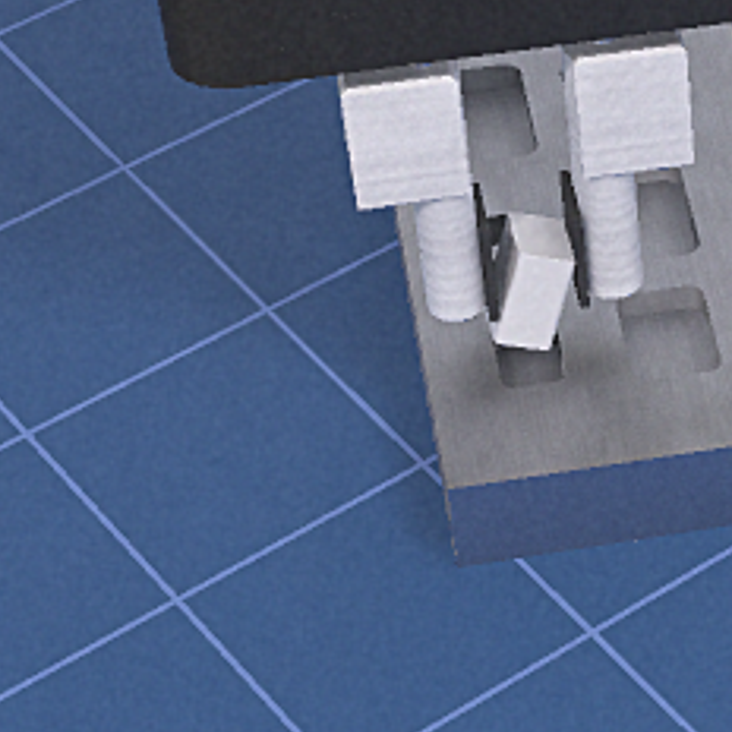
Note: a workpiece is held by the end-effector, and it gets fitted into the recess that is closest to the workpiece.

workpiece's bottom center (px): [515, 325]
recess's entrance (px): [528, 352]
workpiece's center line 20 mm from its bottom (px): [540, 241]
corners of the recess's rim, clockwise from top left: [490, 326], [554, 317], [567, 379], [502, 389]
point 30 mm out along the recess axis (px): [518, 244]
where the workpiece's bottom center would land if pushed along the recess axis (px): [518, 346]
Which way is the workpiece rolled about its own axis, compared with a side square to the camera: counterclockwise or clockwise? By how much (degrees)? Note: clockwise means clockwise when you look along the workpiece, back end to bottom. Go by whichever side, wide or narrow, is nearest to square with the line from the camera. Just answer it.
counterclockwise, 18 degrees
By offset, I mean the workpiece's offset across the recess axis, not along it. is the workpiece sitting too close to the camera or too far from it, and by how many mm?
too far from the camera, 2 mm
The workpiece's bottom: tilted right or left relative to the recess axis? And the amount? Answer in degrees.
left, 19 degrees
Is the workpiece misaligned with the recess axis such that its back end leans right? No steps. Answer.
yes
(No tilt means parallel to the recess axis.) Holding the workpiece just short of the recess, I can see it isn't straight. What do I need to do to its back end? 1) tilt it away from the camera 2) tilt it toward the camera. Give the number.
2
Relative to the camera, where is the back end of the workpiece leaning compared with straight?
Away from the camera
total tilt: 23 degrees
